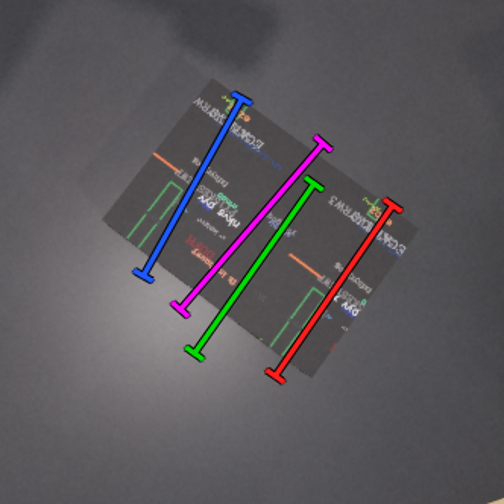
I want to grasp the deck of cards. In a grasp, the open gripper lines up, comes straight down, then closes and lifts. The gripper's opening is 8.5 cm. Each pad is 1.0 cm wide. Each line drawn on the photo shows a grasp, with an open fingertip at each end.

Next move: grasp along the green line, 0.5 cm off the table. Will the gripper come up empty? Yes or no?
Yes
